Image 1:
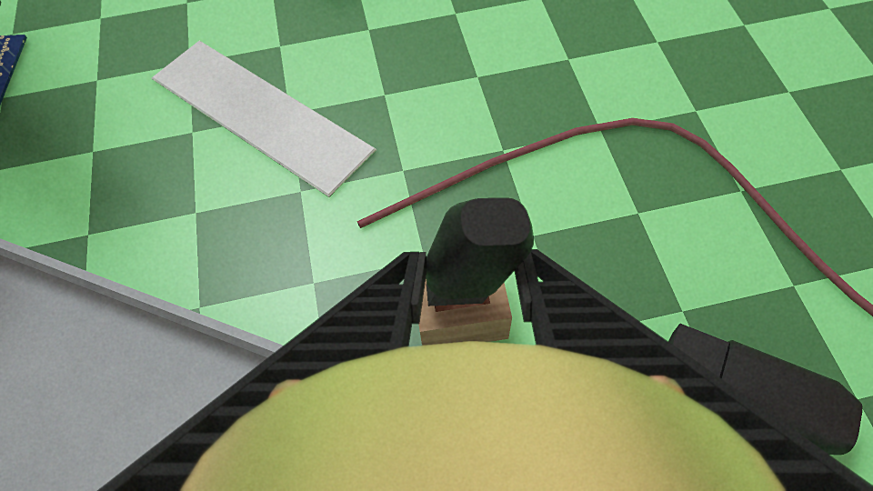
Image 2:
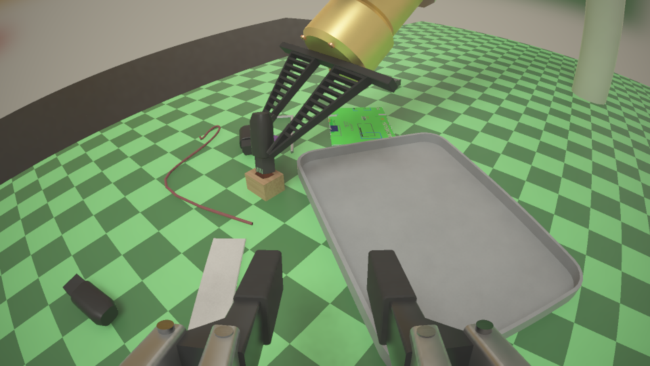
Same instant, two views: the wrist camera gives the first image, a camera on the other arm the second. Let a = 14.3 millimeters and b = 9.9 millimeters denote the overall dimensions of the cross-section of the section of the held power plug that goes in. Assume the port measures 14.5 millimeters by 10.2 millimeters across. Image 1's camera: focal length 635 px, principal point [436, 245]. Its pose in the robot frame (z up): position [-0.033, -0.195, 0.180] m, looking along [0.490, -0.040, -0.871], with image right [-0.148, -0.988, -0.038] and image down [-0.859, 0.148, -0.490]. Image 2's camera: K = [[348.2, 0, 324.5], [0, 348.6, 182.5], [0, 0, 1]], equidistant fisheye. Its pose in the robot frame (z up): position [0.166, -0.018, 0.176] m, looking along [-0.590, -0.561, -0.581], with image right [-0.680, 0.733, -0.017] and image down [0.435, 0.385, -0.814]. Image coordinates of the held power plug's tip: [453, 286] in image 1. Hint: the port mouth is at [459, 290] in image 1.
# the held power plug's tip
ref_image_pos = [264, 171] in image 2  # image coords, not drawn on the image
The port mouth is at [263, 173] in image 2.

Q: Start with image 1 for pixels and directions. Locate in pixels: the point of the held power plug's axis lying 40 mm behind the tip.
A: [489, 230]

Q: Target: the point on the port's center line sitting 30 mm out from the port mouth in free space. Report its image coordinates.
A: [458, 232]

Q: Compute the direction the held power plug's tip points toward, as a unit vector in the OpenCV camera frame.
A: [-0.16, 0.34, 0.93]

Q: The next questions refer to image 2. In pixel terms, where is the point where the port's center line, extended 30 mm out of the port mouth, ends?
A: [259, 139]

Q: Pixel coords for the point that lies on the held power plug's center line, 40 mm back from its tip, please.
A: [261, 120]

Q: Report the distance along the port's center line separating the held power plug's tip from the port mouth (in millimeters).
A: 3 mm

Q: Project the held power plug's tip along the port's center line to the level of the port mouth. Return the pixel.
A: [265, 174]

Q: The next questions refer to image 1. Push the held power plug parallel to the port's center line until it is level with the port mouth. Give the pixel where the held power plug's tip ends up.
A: [453, 291]

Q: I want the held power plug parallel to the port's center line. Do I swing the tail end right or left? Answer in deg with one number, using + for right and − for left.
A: -11

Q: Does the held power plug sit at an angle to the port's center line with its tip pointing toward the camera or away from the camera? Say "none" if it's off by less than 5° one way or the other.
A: away

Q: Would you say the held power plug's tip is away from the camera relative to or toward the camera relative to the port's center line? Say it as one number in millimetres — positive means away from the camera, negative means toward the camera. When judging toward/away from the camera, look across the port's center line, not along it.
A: 0

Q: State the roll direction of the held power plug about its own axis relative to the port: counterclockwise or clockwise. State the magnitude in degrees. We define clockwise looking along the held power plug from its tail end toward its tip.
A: clockwise, 3°

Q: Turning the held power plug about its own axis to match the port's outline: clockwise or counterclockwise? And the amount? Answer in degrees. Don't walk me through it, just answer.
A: counterclockwise, 3°
